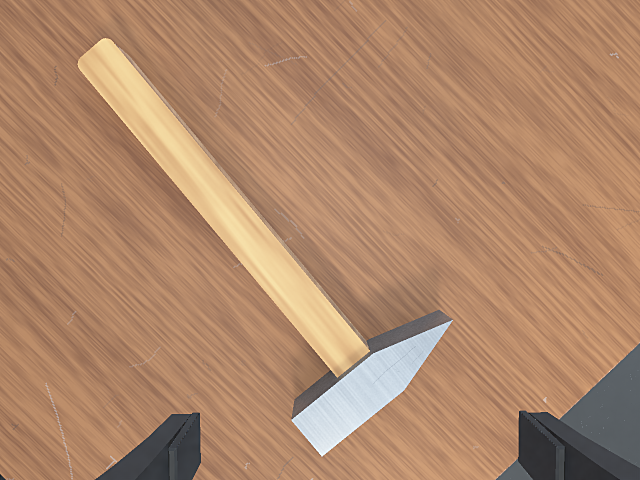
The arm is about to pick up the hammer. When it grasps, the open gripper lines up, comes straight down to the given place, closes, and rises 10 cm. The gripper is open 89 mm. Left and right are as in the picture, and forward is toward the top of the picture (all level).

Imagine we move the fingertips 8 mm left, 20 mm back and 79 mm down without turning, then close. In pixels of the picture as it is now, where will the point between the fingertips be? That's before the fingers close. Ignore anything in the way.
[326, 391]

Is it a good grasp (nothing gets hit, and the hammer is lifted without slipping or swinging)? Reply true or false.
true
